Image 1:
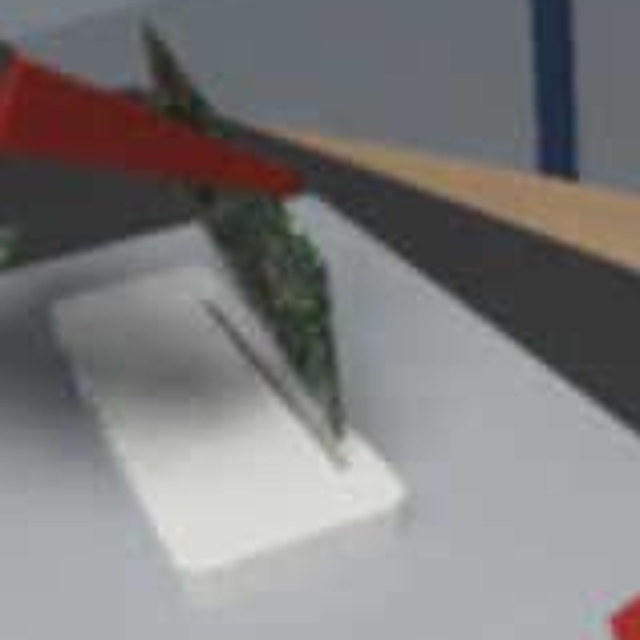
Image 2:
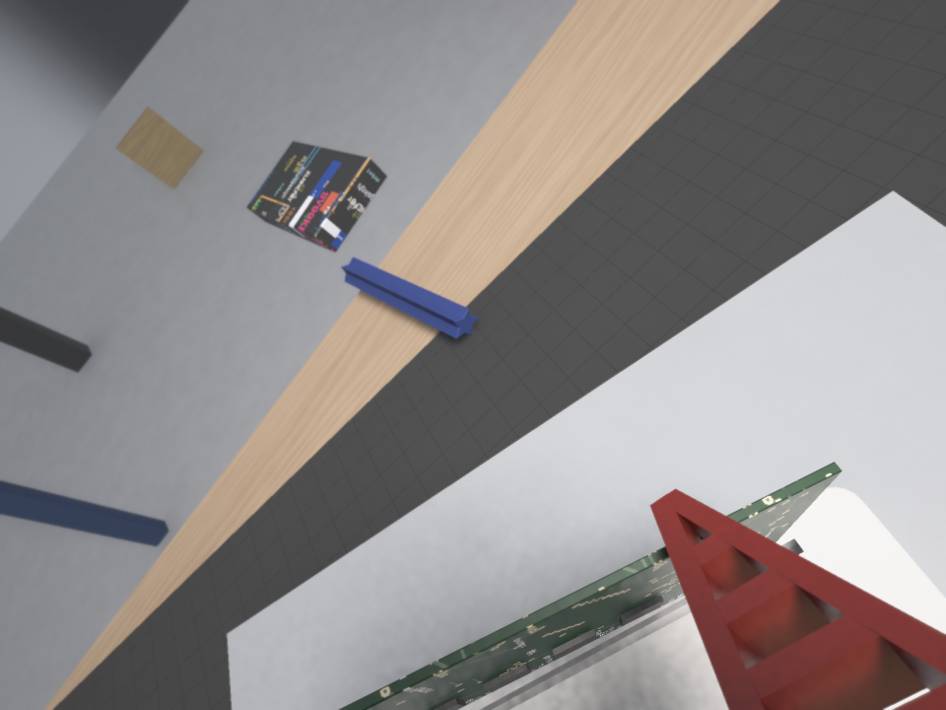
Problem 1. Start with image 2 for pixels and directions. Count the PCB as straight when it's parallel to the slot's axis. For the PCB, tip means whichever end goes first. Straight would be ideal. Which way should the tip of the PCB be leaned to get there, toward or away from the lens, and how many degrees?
Toward the lens, 20°
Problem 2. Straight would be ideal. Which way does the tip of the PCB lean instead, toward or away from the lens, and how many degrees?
Away from the lens, 20°
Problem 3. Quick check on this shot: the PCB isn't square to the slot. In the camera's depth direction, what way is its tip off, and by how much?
Away from the camera, 20°
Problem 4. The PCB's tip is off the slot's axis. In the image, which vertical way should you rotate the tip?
Up
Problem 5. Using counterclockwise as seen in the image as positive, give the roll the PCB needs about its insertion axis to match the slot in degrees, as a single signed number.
-2
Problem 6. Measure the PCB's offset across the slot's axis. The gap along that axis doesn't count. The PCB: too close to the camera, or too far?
Too far
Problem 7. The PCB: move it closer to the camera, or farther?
Closer
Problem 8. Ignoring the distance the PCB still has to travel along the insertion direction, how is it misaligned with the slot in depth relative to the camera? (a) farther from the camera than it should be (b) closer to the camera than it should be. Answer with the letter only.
a
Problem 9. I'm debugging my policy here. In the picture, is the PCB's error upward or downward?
Downward
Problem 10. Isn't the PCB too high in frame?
No
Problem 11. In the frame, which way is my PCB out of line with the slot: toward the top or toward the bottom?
bottom
